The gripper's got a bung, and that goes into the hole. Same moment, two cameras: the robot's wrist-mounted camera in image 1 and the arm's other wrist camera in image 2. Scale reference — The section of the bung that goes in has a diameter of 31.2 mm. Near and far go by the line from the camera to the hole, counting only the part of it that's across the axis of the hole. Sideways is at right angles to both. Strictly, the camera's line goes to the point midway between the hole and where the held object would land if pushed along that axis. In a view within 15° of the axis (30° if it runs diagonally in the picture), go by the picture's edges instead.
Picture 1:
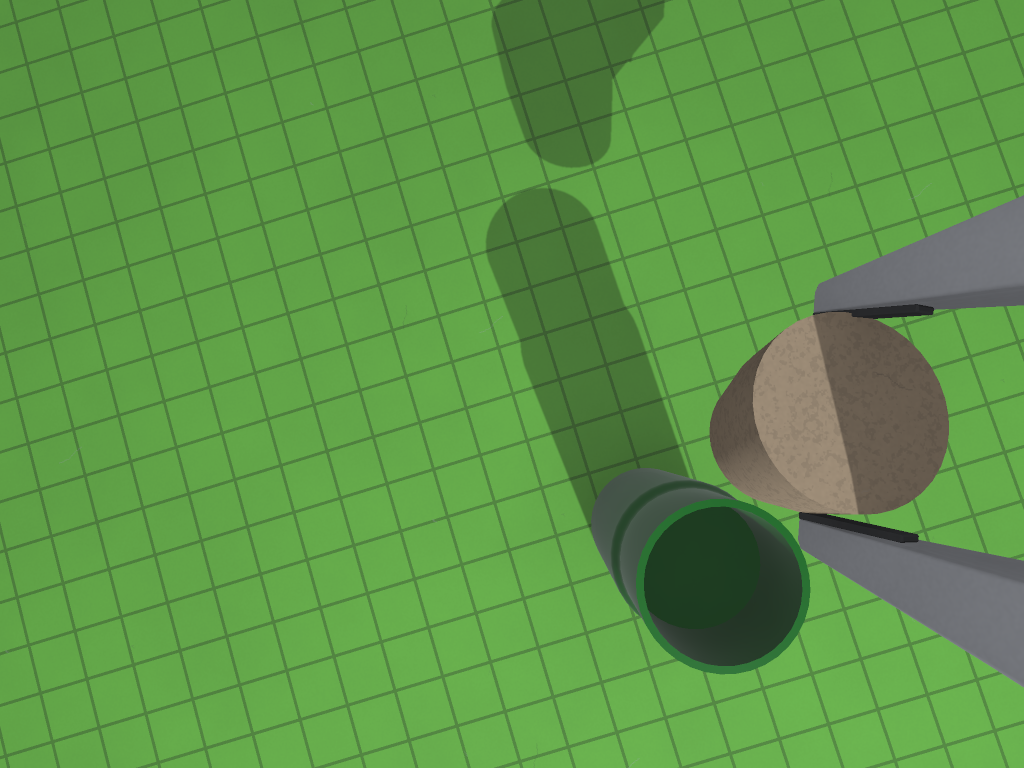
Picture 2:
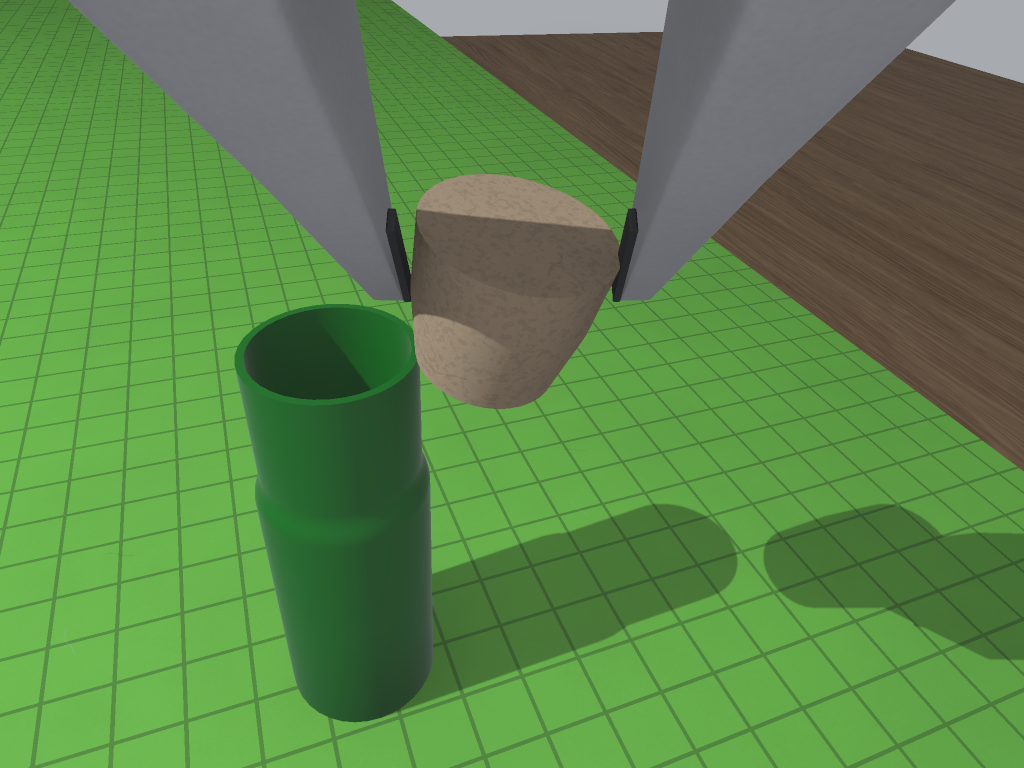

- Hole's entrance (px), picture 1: [722, 585]
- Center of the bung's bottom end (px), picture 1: [772, 437]
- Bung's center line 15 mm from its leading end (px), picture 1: [811, 423]
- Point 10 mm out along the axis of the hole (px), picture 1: [736, 596]
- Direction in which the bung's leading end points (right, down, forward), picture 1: [-0.11, 0.23, 0.97]
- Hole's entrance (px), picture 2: [329, 349]
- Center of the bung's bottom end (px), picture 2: [485, 356]
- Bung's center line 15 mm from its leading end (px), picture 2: [503, 292]
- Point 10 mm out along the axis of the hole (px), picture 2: [323, 304]
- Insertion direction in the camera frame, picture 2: [-0.06, 0.80, 0.60]
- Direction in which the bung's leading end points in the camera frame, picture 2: [-0.23, 0.69, 0.68]
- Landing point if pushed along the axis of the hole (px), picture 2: [484, 377]
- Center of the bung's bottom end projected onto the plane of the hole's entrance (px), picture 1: [765, 437]
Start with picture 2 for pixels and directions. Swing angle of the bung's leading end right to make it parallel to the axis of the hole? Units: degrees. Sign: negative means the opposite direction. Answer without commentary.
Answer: 9
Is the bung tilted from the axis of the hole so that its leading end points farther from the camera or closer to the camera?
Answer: Farther
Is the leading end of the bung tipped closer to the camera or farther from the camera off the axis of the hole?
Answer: Farther
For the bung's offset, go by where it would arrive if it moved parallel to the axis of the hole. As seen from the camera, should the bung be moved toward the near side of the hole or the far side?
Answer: far
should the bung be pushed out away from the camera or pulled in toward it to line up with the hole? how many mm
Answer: pushed out away from the camera, 11 mm
